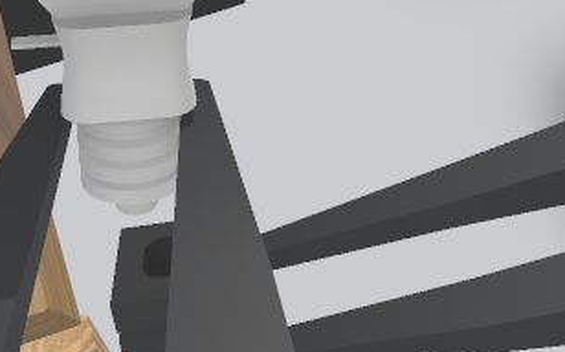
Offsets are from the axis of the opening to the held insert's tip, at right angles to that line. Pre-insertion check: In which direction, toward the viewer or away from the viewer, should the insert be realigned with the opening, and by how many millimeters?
Away from the viewer, 5.4 mm
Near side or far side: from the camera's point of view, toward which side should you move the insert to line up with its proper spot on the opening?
Far side
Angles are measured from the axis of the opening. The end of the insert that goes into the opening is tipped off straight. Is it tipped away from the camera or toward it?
away
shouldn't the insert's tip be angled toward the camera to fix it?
yes
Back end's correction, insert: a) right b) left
b
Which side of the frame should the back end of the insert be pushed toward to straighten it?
Left
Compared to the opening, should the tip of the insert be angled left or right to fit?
Right.
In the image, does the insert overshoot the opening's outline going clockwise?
No.
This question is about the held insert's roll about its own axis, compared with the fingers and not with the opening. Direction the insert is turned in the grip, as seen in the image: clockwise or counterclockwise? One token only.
counterclockwise
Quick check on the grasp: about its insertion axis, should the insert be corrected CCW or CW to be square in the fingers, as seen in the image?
CW
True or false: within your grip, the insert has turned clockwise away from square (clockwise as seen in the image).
False
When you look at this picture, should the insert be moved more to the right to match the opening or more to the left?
right
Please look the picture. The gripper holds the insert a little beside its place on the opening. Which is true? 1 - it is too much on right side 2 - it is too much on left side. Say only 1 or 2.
2
